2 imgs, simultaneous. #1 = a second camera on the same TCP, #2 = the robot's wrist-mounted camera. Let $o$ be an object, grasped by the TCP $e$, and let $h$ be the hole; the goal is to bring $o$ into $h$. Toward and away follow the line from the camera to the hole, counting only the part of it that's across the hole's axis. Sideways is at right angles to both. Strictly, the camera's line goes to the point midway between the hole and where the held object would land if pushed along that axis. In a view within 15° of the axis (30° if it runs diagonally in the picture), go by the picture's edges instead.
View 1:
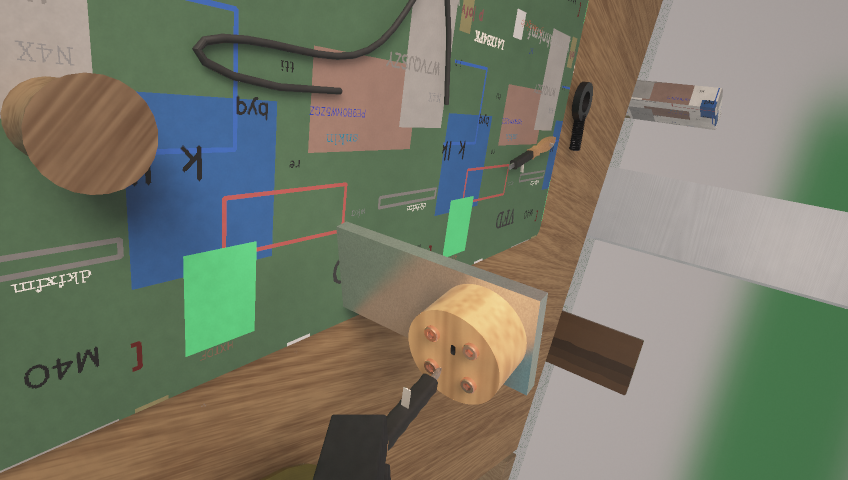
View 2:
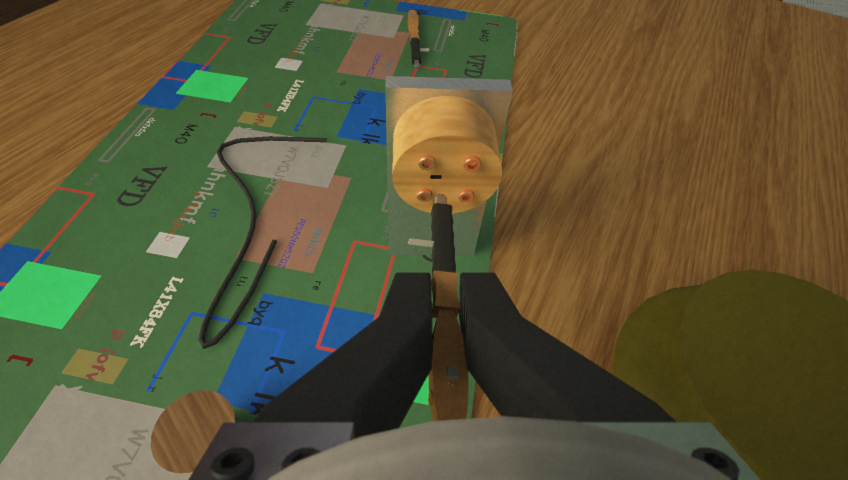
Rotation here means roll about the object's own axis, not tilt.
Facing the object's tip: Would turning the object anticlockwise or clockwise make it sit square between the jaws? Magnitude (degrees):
10° clockwise
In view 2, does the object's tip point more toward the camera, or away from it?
away
